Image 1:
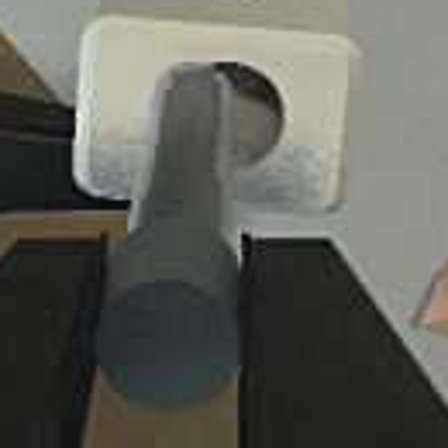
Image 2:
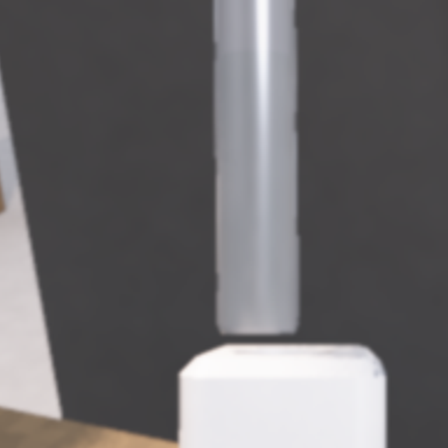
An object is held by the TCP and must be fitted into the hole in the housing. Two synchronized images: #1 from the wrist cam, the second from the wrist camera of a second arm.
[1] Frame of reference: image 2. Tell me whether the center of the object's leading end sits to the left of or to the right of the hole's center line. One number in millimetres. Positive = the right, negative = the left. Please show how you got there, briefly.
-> Leading end at (258, 332), hole at (282, 351)
Gap along the axis ≈ 2.3 mm
Pushed straight in, it lands at (258, 353)
Its miss has a component of 24.6 px to the left
Scale that way ≈ 8.71 px/mm
Offset = 24.6 / 8.71 = 2.8 mm
Answer: -2.8
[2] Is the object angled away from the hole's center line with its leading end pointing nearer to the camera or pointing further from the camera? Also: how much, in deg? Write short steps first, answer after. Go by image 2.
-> Leading end at (258, 332)
30 mm back along its center line: (255, 68)
If it were straight, that would be at (258, 68)
The difference has a component of 0.4 px further from the camera
At about 1.86 px/mm, that's 0.4 / 1.86 = 0.2 mm
Its tail end leans asin(0.2 / 30) = 0° that way
Answer: 0°
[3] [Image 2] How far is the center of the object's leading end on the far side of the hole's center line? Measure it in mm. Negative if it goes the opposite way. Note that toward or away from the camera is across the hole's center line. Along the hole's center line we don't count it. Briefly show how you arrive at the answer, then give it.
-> Image 2: leading end at (258, 332), hole at (282, 351)
Image 1: leading end at (192, 99), hole at (227, 116)
Let g be the gap along the axis, d the offset away from image 2's camera, and s the offset to the right in image 2
s ≈ -2.8 mm
In image 2 it looks 2.1 mm out along the axis: 1.0 g + 0.05 d = 2.1
In image 1 it looks -3.8 mm across the axis (right is positive): 1.0 d + 0.04 s = -3.8
Solving: g = 2.3 mm, d = -3.7 mm
Answer: -3.7
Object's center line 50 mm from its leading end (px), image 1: (172, 307)
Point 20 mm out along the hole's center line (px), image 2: (283, 180)
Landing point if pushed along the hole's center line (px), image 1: (193, 91)
